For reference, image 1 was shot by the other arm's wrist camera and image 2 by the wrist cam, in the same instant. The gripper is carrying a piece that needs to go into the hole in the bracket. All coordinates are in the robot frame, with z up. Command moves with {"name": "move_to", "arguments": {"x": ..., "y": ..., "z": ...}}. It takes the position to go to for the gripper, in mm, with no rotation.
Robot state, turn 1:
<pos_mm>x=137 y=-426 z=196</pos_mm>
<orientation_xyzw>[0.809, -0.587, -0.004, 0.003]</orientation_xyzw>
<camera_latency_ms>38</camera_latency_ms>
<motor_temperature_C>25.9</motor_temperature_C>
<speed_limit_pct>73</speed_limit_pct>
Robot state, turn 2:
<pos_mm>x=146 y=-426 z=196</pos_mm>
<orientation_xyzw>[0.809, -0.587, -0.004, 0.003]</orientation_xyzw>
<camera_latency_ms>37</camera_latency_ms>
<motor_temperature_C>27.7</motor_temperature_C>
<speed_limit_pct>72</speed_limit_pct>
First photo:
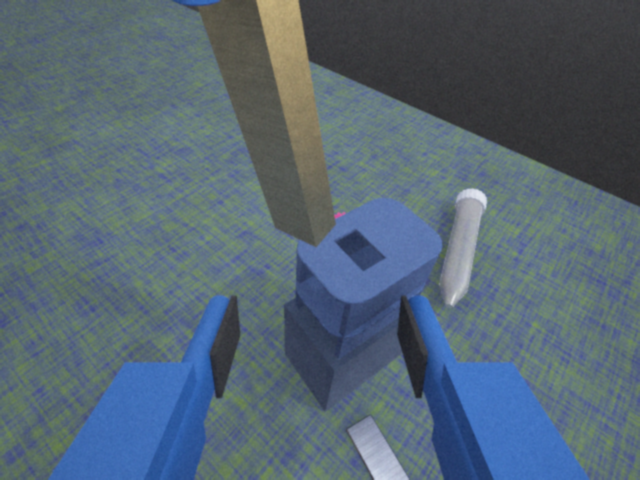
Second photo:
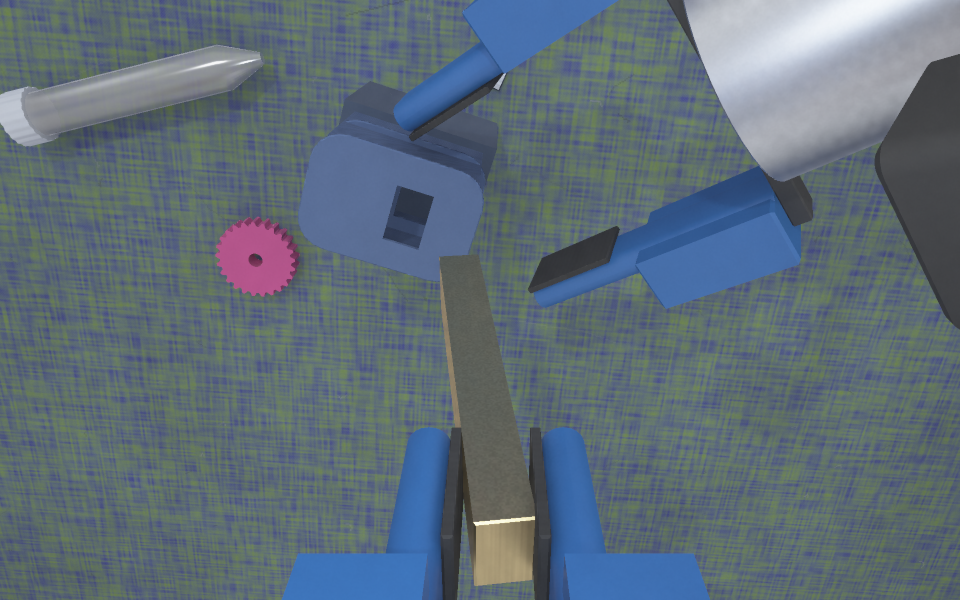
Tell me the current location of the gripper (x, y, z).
x=146 y=-426 z=196
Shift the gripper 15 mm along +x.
{"name": "move_to", "arguments": {"x": 161, "y": -426, "z": 196}}
